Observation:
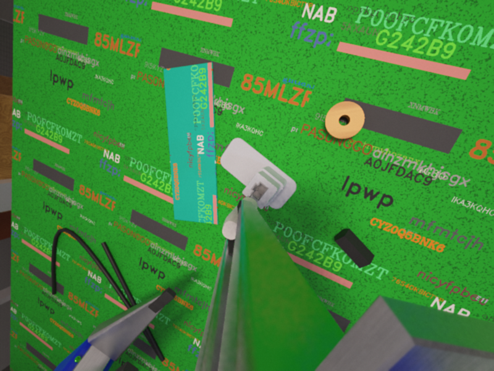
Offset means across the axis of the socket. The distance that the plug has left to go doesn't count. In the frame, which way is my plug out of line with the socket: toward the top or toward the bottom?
bottom
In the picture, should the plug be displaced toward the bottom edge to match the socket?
No
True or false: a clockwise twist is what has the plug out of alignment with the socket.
False
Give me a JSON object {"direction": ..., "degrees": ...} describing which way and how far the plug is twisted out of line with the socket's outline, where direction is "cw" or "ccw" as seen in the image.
{"direction": "ccw", "degrees": 13}
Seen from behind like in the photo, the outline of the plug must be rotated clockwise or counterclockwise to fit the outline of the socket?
clockwise
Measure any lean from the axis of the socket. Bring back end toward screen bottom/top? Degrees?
Toward screen top, 6°
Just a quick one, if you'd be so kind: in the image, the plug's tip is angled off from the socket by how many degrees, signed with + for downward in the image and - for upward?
-6°
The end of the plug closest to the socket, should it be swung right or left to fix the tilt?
It should be swung right.
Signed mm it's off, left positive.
3 mm
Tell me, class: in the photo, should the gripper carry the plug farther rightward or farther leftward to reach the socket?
It should carry it farther rightward.
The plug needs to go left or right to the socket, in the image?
Right
